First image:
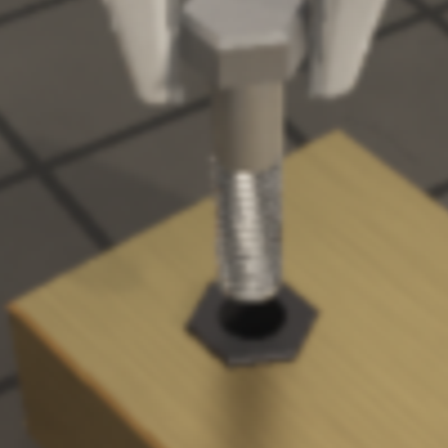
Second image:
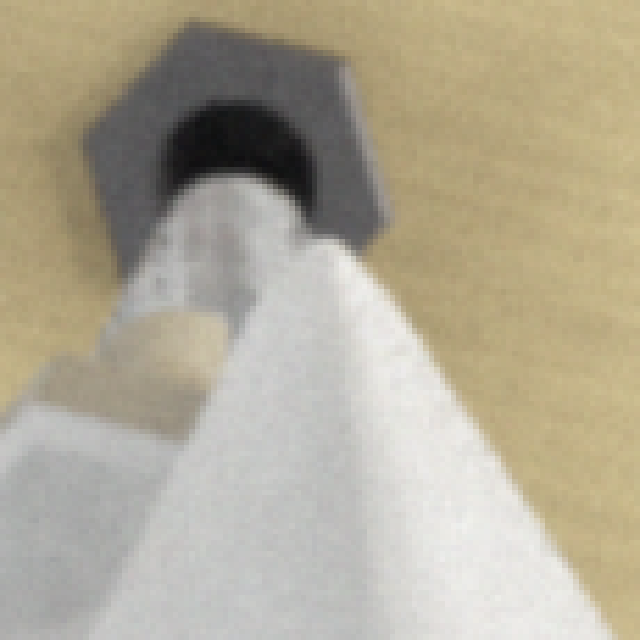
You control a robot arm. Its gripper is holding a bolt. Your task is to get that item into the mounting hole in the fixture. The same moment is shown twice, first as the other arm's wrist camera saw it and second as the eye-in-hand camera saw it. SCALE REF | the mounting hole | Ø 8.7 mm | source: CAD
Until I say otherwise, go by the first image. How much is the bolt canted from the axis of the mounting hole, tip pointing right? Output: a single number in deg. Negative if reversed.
1
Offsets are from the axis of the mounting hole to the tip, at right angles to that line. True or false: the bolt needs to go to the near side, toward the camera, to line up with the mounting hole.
False
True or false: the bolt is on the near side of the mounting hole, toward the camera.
True
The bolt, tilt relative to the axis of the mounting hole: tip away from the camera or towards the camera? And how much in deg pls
0°
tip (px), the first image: x=249, y=279
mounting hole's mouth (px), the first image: x=252, y=315
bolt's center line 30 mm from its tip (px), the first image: x=245, y=69
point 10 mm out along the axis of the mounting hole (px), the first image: x=252, y=255
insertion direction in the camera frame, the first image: [-0.01, 0.63, 0.77]
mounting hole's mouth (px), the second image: x=235, y=182
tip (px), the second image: x=232, y=255
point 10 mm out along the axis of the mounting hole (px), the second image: x=214, y=241
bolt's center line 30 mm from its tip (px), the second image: x=133, y=525
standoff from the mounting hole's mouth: 8 mm
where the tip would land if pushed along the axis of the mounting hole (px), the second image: x=246, y=210
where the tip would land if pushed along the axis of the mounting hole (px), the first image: x=249, y=324
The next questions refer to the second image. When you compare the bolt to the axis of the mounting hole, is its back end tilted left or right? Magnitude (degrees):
left, 1°
